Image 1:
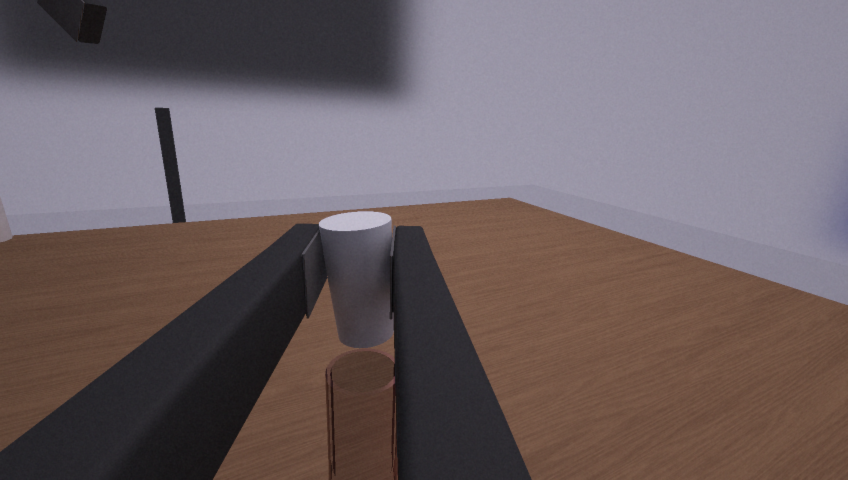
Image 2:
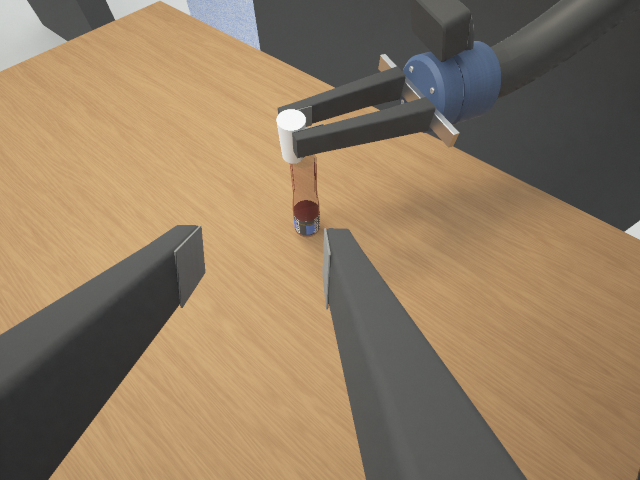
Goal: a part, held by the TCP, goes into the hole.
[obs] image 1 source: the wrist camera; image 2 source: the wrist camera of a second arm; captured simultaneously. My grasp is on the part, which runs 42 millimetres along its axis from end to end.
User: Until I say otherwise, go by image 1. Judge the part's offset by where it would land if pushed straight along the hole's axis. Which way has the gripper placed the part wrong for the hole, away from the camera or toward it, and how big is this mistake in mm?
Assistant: Away from the camera, 9.2 mm.
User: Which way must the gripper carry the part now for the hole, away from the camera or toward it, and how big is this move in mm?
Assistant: Toward the camera, 9.2 mm.
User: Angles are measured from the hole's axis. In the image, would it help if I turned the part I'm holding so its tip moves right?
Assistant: No
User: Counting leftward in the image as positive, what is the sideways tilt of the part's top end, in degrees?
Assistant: 5°
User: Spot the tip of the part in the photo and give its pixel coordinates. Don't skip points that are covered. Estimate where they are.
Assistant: [366, 332]
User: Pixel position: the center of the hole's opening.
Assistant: [363, 370]
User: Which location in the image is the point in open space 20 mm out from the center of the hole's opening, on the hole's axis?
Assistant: [363, 319]
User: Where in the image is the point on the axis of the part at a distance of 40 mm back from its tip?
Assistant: [356, 227]
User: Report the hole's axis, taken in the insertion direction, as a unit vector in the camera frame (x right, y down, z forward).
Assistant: [-0.05, 0.95, 0.32]
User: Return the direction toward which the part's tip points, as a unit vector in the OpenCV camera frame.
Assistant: [0.04, 0.95, 0.32]
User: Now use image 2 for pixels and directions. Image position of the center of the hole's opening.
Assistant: [303, 159]
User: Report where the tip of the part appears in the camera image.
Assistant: [293, 155]
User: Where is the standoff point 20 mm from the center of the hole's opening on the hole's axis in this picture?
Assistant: [301, 143]
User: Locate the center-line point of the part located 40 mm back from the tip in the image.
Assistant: [291, 122]
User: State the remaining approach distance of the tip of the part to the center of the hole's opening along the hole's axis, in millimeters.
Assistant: 9.4 mm
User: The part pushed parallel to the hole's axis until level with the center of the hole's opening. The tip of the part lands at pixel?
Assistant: [294, 162]
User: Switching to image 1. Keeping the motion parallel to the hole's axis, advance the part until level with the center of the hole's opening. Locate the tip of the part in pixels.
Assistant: [366, 354]
